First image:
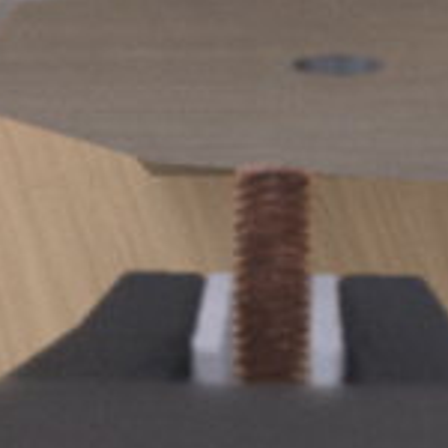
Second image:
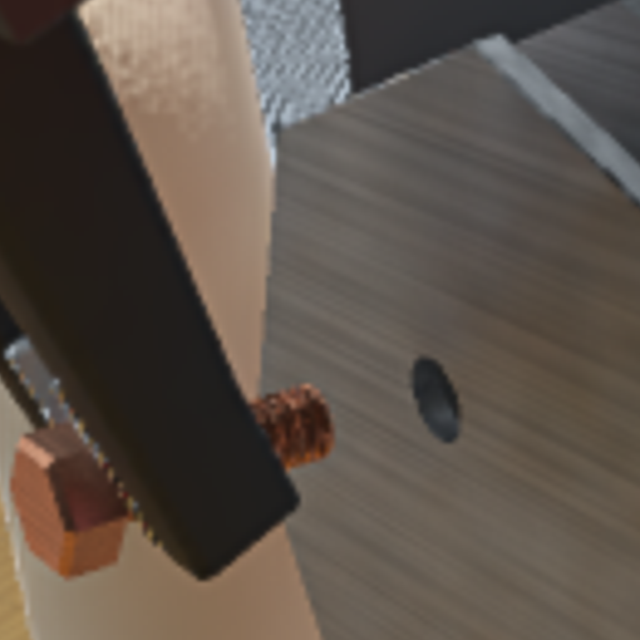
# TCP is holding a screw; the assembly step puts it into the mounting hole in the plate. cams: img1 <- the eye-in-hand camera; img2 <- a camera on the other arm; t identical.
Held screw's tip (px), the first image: x=274, y=172
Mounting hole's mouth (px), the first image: x=337, y=65
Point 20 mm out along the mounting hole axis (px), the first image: x=335, y=268
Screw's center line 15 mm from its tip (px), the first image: x=271, y=326
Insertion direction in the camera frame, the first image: [0.01, -0.99, 0.13]
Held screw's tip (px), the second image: x=316, y=420
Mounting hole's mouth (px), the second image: x=436, y=399
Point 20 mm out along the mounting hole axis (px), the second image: x=264, y=466
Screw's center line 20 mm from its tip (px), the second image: x=136, y=477
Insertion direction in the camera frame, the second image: [0.79, -0.25, 0.57]
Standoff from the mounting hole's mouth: 10.6 mm
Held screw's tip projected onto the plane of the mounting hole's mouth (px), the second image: x=405, y=386
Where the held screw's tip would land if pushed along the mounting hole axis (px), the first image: x=275, y=65

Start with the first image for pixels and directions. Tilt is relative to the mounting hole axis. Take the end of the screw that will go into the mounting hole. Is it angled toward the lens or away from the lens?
Away from the lens
